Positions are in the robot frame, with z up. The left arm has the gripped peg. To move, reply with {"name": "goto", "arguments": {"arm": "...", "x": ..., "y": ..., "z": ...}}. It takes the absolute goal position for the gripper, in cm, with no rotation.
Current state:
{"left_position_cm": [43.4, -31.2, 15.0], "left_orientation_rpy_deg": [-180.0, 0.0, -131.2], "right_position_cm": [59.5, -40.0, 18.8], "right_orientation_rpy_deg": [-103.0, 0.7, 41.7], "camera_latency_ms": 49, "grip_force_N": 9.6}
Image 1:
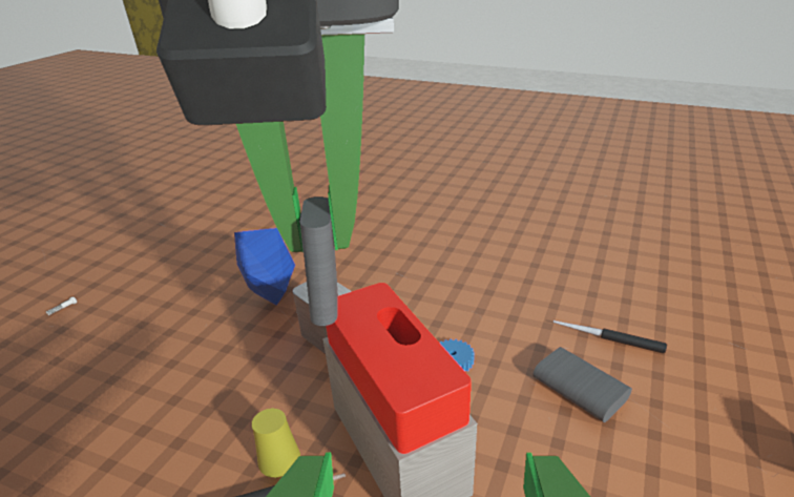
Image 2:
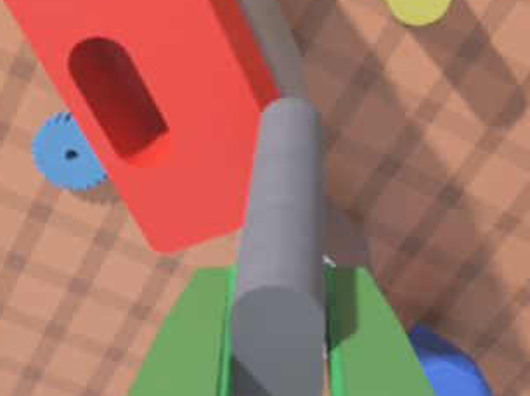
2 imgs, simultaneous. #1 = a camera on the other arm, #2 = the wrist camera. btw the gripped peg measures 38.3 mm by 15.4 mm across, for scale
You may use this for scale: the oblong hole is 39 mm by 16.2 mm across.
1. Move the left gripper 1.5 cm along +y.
{"name": "goto", "arguments": {"arm": "left", "x": 43.4, "y": -29.7, "z": 15.0}}
